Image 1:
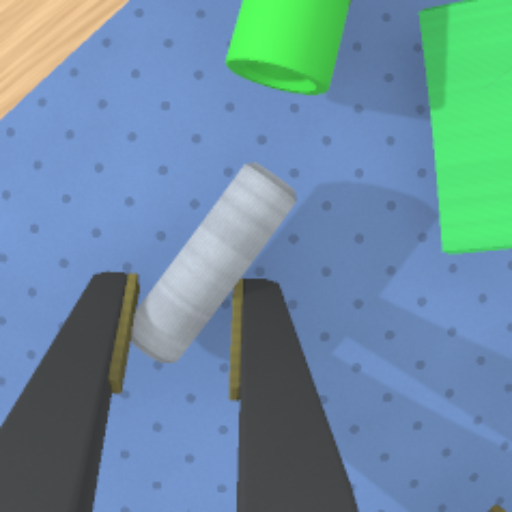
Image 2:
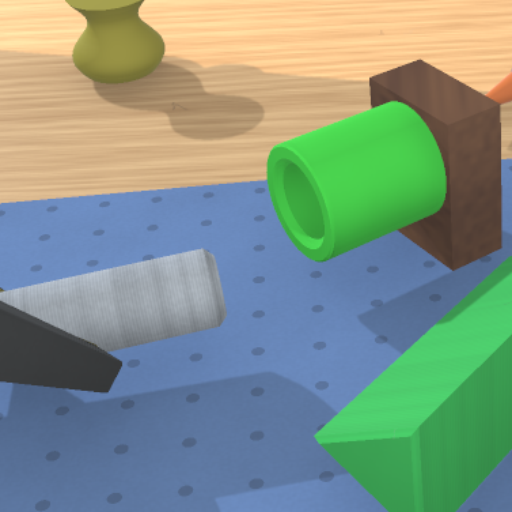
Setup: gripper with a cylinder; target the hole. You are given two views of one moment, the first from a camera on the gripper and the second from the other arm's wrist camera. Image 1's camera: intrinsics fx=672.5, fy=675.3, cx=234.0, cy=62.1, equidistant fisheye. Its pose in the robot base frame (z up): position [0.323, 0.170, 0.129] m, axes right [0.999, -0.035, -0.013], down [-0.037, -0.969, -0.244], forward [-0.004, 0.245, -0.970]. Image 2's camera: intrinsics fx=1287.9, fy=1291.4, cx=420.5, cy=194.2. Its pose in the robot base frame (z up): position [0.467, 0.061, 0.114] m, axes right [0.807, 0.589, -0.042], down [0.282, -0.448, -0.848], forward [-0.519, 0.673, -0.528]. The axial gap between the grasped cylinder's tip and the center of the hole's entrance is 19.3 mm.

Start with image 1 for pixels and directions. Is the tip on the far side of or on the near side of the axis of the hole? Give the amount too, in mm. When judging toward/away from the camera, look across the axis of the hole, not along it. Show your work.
Image 1: tip at (275, 176), hole at (276, 78)
Image 2: tip at (220, 285), hole at (298, 204)
Let g be the gap along the axis, d the offset away from image 1's camera, and s the offset to the right in image 1
s ≈ 5.1 mm
In image 1 it looks 20.1 mm out along the axis: 0.97 g + 0.23 d = 20.1
In image 2 it looks 7.7 mm across the axis (down is positive): 0.82 d + 0.57 s = 7.7
Solving: g = 19.3 mm, d = 5.8 mm
Answer: 5.8 mm to the far side
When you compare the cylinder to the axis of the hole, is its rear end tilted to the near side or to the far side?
Far side
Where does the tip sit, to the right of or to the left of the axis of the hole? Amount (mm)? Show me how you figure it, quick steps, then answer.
Tip at (275, 176), hole at (276, 78)
Gap along the axis ≈ 19.3 mm
Pushed straight in, it lands at (297, 90)
Its miss has a component of 23.9 px right
Scale that way ≈ 4.72 px/mm
Offset = 23.9 / 4.72 = 5.1 mm
Answer: 5.1 mm right
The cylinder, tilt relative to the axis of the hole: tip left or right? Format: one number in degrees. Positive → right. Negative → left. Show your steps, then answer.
Tip at (275, 176)
30 mm back along its center line: (190, 291)
If it were straight, that would be at (237, 314)
The difference has a component of 50.9 px left
At about 4.79 px/mm, that's 50.9 / 4.79 = 10.6 mm
Its rear end leans asin(10.6 / 30) = 21° that way, so its tip points right
Answer: +21
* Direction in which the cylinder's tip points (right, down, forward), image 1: [0.59, -0.79, 0.16]
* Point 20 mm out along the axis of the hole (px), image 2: (197, 245)
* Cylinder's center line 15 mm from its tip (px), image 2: (131, 305)
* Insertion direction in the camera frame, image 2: [0.80, -0.34, 0.49]
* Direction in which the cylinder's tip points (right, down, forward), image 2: [0.96, -0.21, 0.19]
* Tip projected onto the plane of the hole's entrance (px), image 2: (316, 244)
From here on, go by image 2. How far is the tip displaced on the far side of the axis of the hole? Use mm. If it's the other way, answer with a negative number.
-0.6
